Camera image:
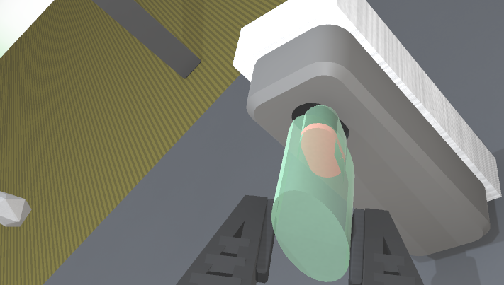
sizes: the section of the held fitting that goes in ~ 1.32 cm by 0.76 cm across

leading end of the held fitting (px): [325, 128]
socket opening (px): [320, 125]
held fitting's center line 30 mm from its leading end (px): [312, 227]
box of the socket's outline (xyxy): [291, 103, 349, 146]
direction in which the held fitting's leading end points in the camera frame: [0.11, -0.59, 0.80]
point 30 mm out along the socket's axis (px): [310, 241]
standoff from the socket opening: 2.3 mm
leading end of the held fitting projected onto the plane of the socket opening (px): [326, 121]
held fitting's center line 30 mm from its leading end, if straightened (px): [315, 248]
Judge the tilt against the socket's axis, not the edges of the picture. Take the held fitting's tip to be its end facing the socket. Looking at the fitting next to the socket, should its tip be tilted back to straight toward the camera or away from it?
Its tip should be tilted back toward the camera.
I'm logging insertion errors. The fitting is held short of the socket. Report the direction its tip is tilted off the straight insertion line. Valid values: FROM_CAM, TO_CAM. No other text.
FROM_CAM
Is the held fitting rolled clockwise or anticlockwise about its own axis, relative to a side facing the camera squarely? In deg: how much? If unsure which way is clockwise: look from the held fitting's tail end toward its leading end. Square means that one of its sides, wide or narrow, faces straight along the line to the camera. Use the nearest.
anticlockwise, 24°
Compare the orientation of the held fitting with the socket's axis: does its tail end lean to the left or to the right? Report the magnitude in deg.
left, 2°
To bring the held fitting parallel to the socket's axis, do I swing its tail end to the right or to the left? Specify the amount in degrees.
right, 2°
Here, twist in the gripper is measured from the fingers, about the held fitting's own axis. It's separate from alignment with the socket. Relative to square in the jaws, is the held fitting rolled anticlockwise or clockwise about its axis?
anticlockwise
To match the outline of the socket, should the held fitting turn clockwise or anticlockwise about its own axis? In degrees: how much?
anticlockwise, 18°
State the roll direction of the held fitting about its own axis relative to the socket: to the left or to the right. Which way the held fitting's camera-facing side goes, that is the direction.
right
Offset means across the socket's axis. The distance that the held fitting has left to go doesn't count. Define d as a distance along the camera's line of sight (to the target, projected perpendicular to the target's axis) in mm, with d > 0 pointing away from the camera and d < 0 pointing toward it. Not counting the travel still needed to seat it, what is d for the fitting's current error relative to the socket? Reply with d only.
-1.5
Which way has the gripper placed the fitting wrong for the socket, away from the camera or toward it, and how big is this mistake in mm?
Toward the camera, 1.5 mm.
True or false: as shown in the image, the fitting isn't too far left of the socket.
True
